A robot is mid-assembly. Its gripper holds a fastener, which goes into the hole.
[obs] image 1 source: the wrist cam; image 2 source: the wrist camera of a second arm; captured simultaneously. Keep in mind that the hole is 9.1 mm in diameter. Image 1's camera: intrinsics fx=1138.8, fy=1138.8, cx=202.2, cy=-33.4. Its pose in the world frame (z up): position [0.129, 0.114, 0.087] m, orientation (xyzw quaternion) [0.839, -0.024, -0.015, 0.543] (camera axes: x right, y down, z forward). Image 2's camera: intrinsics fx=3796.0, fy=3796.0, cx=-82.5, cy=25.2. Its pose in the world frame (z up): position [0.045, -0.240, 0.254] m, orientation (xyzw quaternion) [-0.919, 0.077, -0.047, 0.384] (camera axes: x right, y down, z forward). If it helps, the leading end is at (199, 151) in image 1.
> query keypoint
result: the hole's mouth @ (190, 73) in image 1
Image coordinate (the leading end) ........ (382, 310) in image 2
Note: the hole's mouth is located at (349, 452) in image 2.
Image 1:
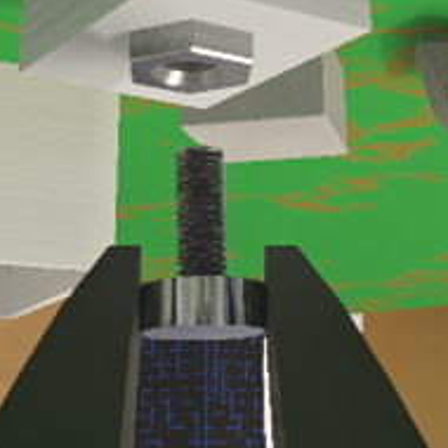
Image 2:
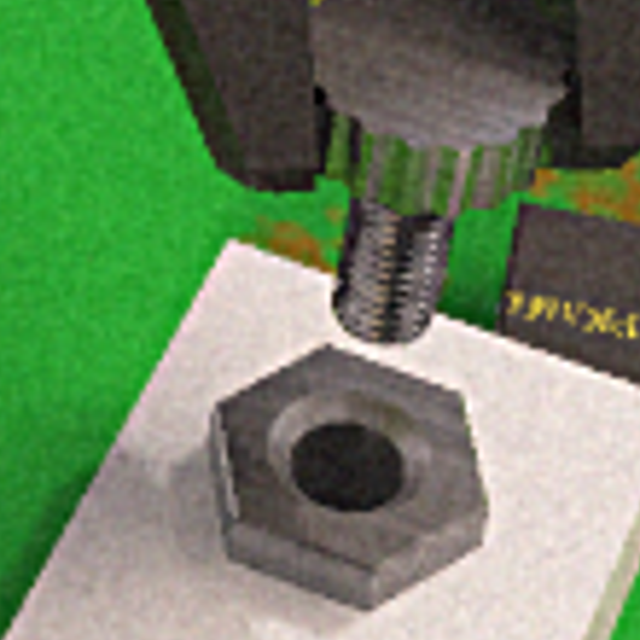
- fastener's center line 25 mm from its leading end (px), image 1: (202, 315)
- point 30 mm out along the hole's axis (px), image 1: (189, 259)
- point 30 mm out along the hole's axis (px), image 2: (394, 187)
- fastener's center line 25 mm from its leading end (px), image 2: (429, 76)
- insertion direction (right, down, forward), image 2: [-0.03, 0.71, 0.70]
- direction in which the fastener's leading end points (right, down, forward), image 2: [-0.05, 0.71, 0.70]
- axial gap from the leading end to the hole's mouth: 13.7 mm
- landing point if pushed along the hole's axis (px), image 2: (363, 426)
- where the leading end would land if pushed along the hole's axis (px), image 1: (199, 69)

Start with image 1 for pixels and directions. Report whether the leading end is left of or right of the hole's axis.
right

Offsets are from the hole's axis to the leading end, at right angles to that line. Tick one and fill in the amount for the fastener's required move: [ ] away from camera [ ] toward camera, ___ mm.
Away from camera, 2.4 mm

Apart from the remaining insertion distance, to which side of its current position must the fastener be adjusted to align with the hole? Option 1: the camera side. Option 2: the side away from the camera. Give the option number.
2

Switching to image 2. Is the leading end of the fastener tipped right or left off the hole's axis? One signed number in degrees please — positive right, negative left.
-1

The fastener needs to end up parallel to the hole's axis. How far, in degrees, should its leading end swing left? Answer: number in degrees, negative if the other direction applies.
-1

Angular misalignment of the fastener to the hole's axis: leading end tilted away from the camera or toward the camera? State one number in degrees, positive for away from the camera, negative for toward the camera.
0
